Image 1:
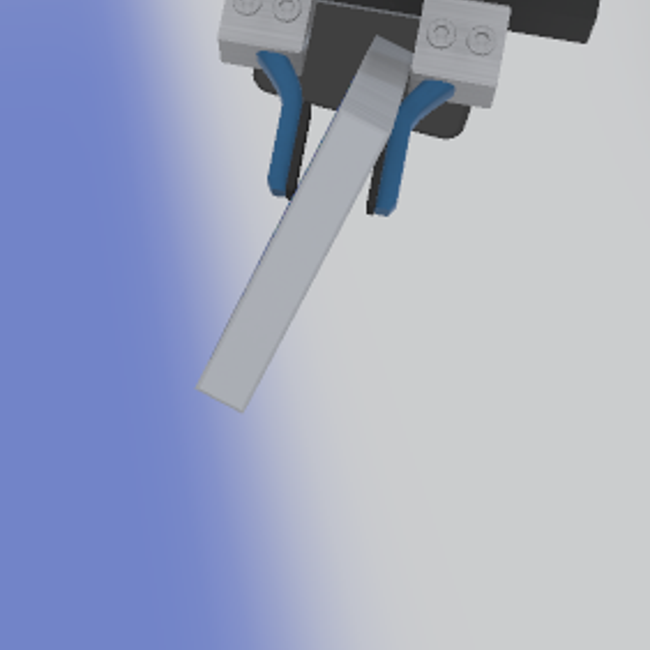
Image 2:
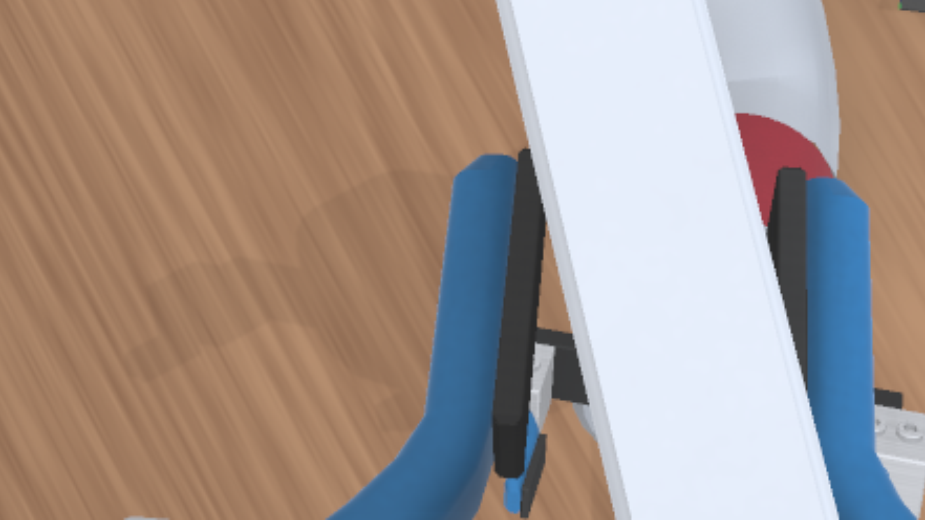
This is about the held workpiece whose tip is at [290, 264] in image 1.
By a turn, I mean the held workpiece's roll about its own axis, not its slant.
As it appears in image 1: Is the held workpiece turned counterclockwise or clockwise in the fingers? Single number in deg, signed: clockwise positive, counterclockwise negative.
17
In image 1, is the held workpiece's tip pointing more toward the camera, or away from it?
toward
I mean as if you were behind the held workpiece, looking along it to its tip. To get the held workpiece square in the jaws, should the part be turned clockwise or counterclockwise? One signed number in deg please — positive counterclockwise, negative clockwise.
-17
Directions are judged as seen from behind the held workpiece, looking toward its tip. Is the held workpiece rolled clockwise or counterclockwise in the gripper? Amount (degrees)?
17° counterclockwise
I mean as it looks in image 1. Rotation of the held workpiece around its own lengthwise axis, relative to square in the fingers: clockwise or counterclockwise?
clockwise
